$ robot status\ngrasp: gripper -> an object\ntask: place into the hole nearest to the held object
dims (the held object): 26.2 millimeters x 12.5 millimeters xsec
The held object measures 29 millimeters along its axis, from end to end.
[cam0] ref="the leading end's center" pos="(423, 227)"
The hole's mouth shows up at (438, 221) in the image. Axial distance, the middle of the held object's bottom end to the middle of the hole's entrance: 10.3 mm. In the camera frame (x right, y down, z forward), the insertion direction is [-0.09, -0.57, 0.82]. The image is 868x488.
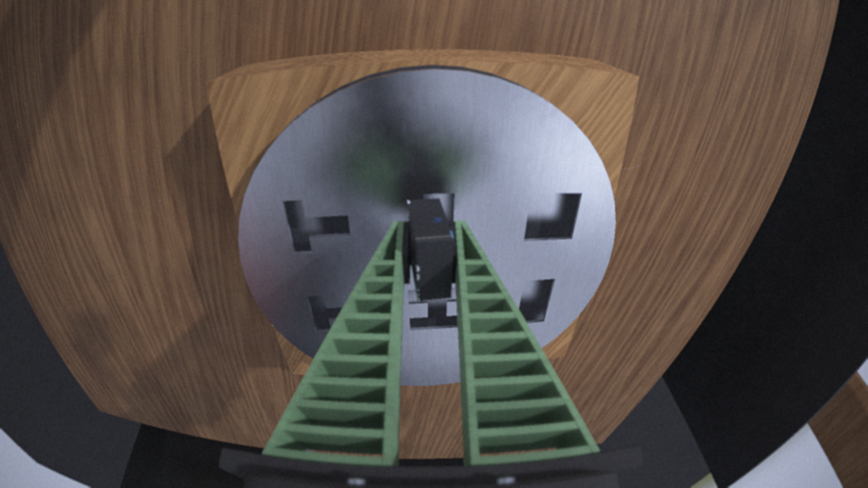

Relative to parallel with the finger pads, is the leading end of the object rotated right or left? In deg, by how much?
left, 8°
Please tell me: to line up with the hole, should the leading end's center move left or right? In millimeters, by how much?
right, 6.6 mm
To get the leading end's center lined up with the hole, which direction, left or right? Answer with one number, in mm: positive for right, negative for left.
6.6
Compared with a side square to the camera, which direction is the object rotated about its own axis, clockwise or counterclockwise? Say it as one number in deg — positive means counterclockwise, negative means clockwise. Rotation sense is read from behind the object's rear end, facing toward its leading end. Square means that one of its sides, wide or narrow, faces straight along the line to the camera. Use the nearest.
-12
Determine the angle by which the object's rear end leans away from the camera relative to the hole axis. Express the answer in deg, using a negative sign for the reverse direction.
0
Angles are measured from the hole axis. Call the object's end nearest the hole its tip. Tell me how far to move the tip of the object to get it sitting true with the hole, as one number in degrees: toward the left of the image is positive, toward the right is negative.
-4°
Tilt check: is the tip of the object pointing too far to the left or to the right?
left
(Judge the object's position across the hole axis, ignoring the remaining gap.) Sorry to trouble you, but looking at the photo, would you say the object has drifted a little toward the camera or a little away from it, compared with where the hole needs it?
toward
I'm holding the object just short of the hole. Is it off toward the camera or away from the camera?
It's off toward the camera.
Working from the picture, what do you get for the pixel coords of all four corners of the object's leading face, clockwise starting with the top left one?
(407, 199), (439, 197), (438, 252), (409, 255)
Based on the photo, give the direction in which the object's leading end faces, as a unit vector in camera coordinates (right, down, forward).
[-0.15, -0.55, 0.82]
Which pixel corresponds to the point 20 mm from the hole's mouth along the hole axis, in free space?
(443, 247)
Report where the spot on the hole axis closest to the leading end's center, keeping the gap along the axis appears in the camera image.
(441, 234)
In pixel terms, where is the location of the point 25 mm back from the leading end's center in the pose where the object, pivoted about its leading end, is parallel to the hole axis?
(428, 265)
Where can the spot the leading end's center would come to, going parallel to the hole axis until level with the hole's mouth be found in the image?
(422, 214)
